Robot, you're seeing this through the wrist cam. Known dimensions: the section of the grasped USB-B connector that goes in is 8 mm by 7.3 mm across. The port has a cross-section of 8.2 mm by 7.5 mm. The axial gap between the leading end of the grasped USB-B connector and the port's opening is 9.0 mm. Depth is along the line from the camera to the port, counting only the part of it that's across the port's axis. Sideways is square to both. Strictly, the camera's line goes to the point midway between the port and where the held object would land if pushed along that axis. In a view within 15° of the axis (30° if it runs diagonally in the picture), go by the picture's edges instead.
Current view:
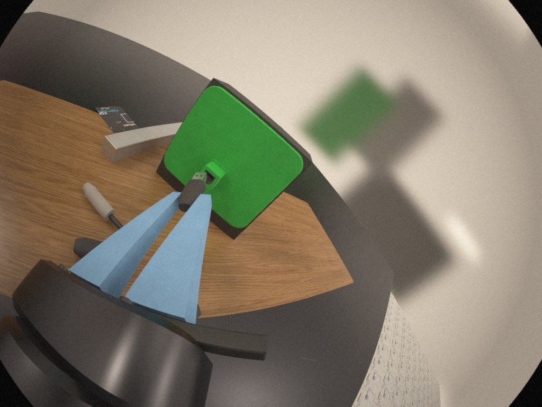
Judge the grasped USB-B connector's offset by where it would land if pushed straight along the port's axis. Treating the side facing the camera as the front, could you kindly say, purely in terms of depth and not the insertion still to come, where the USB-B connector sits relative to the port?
In front of it
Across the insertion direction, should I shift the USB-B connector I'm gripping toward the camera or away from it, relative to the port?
I should shift it away from the camera.
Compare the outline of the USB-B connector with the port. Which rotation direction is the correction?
Clockwise
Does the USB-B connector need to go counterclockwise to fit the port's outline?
No
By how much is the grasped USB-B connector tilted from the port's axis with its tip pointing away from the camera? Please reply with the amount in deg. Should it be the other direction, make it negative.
0
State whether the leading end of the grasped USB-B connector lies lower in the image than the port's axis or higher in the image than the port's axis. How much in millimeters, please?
higher, 3.5 mm
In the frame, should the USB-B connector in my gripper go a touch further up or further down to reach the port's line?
down
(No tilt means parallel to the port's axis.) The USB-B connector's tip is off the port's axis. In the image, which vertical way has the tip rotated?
Up
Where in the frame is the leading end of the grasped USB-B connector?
(201, 176)
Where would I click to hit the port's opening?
(207, 177)
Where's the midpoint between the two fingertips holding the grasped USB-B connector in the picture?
(192, 197)
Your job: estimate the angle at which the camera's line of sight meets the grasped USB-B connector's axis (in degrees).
35°
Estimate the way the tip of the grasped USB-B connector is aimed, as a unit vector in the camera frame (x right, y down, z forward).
[0.00, -0.61, 0.79]
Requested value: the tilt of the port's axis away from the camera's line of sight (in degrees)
32°
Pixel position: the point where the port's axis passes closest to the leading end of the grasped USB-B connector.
(202, 181)
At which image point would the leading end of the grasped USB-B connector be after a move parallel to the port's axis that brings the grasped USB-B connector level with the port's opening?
(207, 172)
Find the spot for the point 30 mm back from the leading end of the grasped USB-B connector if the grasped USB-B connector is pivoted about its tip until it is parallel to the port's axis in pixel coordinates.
(180, 191)
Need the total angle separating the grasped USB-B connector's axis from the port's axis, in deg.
15°
